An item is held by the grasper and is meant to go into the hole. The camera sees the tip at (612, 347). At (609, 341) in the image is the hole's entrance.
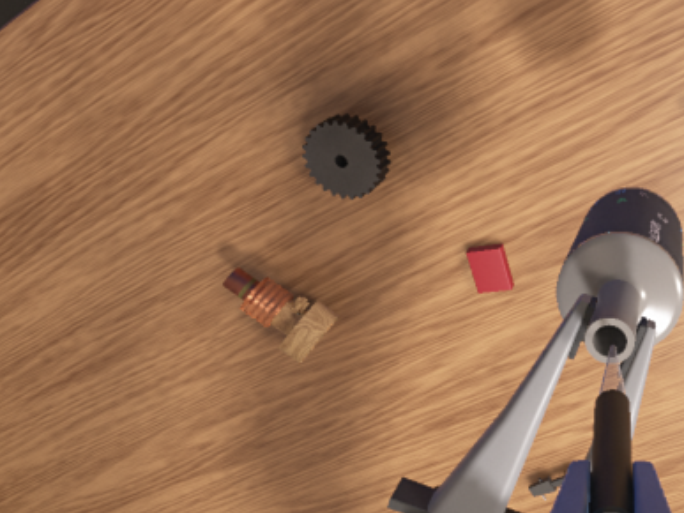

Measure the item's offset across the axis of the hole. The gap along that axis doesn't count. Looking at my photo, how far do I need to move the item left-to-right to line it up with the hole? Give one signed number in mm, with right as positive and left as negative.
-1.5 mm
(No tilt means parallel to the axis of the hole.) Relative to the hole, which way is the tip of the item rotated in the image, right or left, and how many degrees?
Left, 4 degrees
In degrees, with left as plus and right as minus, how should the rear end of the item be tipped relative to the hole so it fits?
+4°
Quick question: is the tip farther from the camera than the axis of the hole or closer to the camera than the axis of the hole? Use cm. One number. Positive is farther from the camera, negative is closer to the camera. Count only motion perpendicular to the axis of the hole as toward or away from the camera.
-0.06
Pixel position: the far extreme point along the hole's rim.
(606, 356)
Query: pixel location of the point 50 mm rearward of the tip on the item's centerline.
(612, 421)
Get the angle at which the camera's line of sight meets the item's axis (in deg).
24°
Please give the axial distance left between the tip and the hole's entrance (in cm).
0.61 cm
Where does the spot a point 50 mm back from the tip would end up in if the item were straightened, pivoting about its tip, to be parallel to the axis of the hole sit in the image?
(598, 420)
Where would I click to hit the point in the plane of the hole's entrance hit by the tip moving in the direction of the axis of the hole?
(614, 340)
